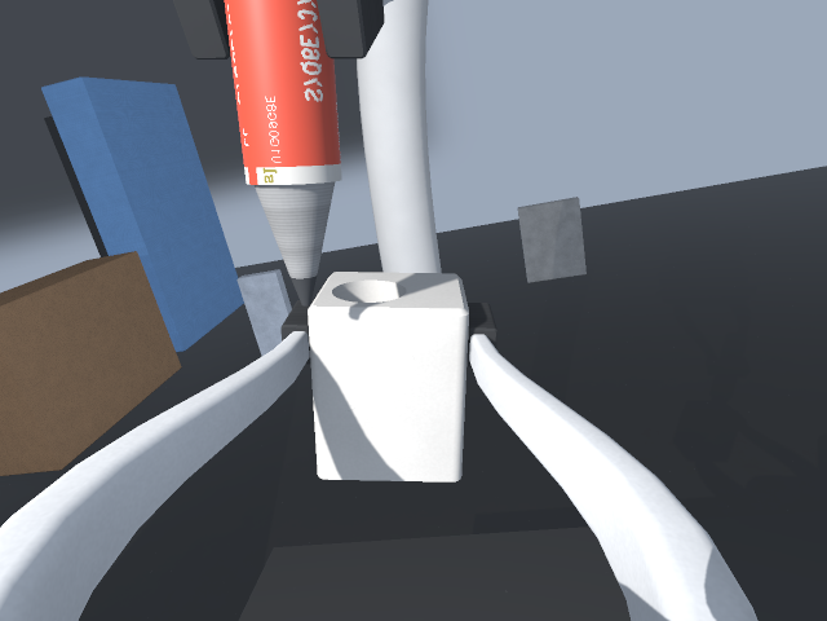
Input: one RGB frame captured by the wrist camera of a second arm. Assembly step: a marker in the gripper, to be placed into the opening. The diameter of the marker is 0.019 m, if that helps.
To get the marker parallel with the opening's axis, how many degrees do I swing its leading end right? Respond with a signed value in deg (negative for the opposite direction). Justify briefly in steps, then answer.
Leading end at [306, 304]
50 mm back along its center line: [283, 52]
If it were straight, that would be at [290, 50]
The difference has a component of 8.9 px left
At about 5.45 px/mm, that's 8.9 / 5.45 = 1.6 mm
Its rear end leans asin(1.6 / 50) = 2° that way, so its leading end points right
Answer: -2
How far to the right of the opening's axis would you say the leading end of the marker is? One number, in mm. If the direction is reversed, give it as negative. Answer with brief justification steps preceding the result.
Leading end at [306, 304], opening at [369, 290]
Gap along the axis ≈ 5.2 mm
Pushed straight in, it lands at [307, 326]
Its miss has a component of 62.4 px left
Scale that way ≈ 4.12 px/mm
Offset = 62.4 / 4.12 = 15.1 mm
Answer: -15.1
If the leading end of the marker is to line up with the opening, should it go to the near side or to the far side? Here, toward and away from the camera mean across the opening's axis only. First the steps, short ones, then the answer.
Leading end at [306, 304], opening at [369, 290]
Gap along the axis ≈ 5.2 mm
Pushed straight in, it lands at [307, 326]
Its miss has a component of 33.2 px to the near side
Scale that way ≈ 1.34 px/mm
Offset = 33.2 / 1.34 = 24.8 mm
Answer: Far side
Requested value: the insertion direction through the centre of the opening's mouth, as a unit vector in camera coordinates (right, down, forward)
[-0.01, 0.94, 0.33]
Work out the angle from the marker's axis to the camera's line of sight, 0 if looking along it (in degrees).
74
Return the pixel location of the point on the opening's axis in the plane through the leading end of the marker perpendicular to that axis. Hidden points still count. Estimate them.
[369, 272]
